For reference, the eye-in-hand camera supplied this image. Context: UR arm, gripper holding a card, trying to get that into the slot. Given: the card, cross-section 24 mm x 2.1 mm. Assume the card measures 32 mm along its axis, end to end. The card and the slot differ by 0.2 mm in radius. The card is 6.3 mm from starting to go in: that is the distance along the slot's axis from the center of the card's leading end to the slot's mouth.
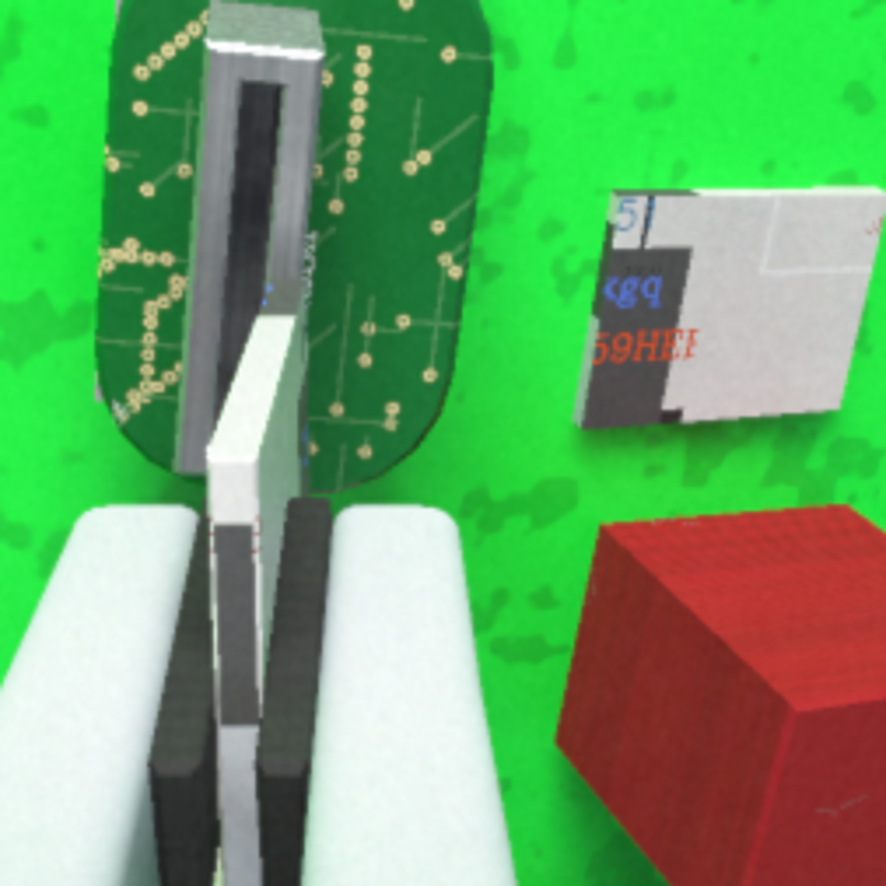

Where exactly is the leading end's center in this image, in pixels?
(292, 464)
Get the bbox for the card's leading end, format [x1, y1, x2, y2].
[271, 277, 312, 640]
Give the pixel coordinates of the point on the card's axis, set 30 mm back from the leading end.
(244, 694)
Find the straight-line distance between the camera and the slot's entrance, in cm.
10.5 cm
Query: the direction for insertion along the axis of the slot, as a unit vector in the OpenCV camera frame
[-0.09, -0.36, 0.93]
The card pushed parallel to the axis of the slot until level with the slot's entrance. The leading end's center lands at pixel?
(290, 422)
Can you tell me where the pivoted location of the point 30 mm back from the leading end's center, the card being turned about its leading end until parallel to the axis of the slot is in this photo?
(308, 758)
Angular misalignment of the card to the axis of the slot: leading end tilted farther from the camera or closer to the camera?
Farther
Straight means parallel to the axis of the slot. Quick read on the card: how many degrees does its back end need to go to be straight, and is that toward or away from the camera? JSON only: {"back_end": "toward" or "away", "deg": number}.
{"back_end": "away", "deg": 6.4}
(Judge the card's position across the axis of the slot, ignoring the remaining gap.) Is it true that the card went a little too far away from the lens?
Yes
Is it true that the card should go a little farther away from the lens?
No
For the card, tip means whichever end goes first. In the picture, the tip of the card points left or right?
right
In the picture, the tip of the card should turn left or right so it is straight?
left
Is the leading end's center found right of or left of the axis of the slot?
Right
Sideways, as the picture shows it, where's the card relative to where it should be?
Too far right
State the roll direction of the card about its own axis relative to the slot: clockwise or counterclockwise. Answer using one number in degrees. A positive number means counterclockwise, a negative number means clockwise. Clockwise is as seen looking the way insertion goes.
6.5
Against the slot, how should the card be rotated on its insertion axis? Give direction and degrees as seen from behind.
Clockwise 6.5°
